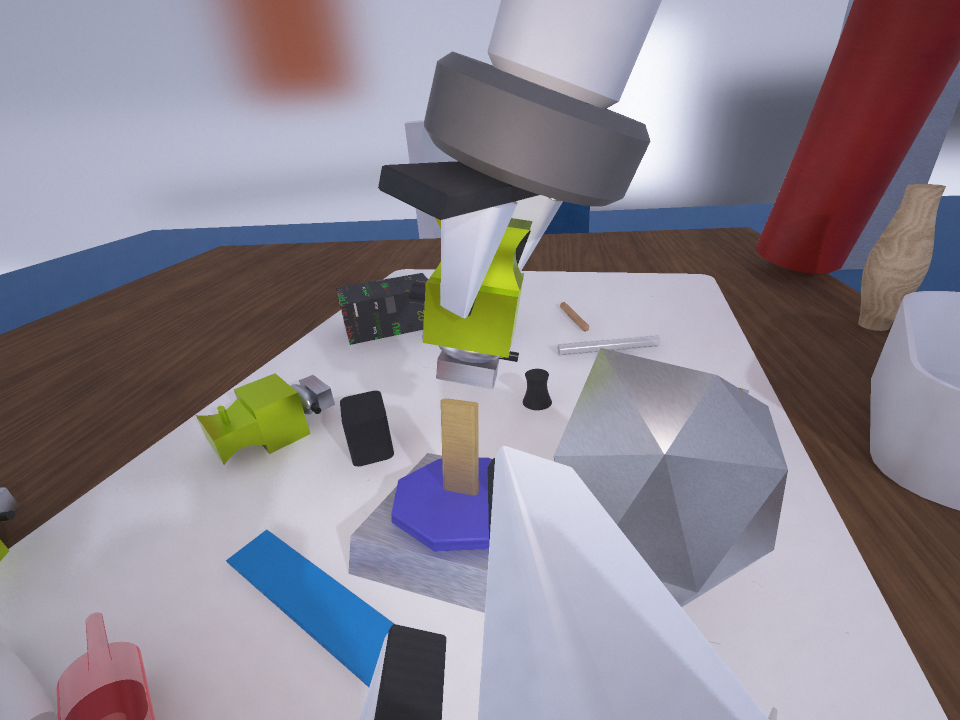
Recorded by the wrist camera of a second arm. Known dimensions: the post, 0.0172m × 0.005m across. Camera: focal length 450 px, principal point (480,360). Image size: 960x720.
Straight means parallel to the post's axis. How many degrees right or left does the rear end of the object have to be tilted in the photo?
5.9° left.
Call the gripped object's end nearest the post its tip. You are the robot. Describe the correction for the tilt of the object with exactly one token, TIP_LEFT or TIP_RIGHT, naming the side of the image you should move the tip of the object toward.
TIP_RIGHT
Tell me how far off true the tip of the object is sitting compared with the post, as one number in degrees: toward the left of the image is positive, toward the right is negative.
5.9°
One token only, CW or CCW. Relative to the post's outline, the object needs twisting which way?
CW
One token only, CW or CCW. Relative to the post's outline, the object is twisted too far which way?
CCW
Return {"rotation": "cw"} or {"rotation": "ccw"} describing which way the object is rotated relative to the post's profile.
{"rotation": "ccw"}
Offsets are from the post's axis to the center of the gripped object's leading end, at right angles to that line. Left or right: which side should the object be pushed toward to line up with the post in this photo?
left
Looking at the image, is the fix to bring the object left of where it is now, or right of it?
The fix is to bring it left.
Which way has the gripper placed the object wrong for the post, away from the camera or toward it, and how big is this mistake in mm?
Away from the camera, 8.6 mm.
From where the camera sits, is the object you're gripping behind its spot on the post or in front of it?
Behind
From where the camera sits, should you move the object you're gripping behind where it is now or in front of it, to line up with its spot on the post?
In front
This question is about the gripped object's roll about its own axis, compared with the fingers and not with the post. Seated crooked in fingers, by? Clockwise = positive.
-17.4°
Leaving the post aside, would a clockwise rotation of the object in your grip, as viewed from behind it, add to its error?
No
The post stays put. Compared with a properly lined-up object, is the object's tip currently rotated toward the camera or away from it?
The tip is rotated 11.7° away from the camera.
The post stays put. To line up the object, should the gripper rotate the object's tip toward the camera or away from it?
Rotate the tip 11.7° toward the camera.
